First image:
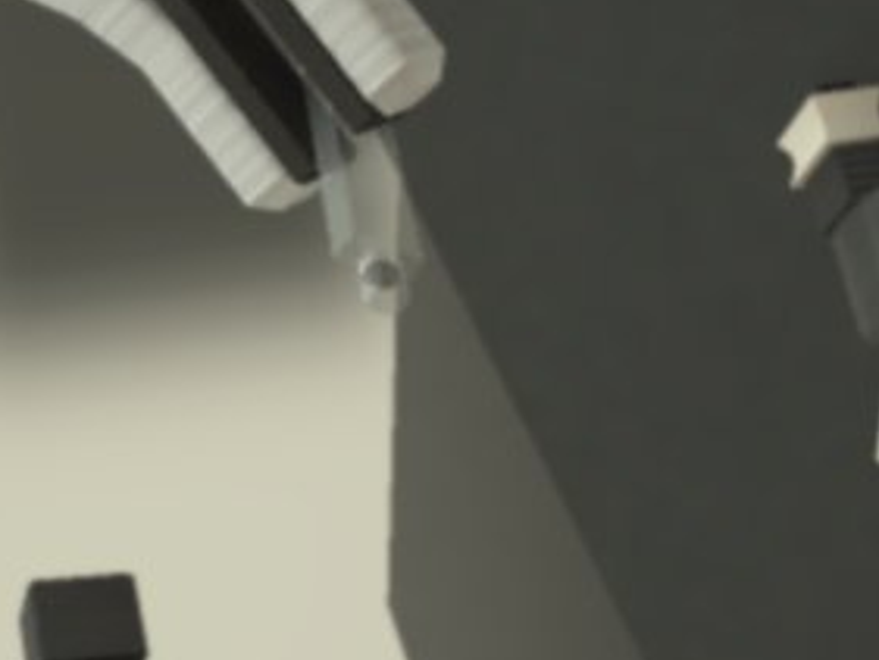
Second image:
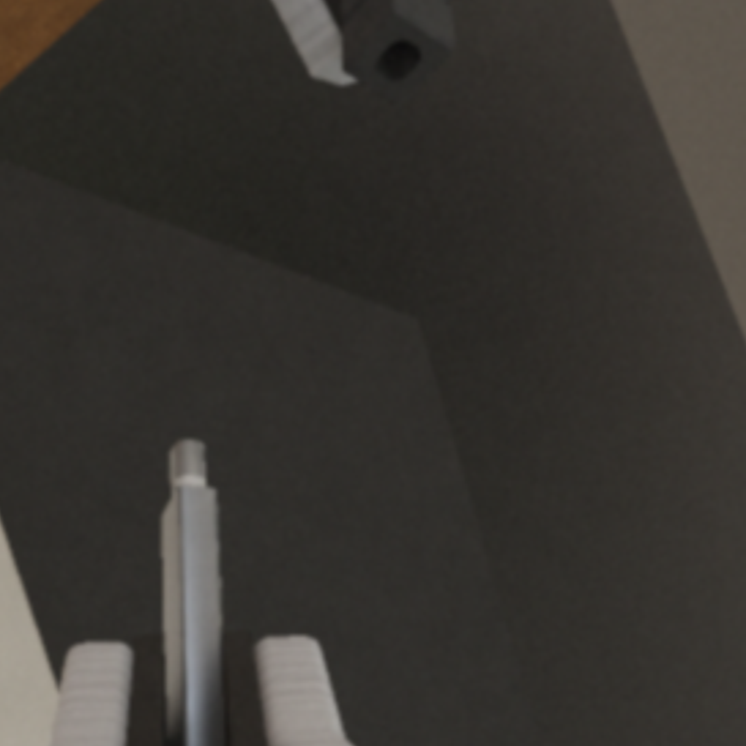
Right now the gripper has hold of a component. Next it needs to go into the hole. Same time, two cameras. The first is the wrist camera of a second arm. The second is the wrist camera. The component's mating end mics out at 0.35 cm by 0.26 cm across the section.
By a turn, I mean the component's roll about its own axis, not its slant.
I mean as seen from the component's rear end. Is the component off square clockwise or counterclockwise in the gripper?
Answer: clockwise
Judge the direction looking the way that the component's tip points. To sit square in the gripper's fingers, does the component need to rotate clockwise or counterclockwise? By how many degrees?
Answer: 13° counterclockwise
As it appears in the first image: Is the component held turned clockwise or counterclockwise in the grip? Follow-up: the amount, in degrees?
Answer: 13° counterclockwise
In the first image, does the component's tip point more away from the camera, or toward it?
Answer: toward
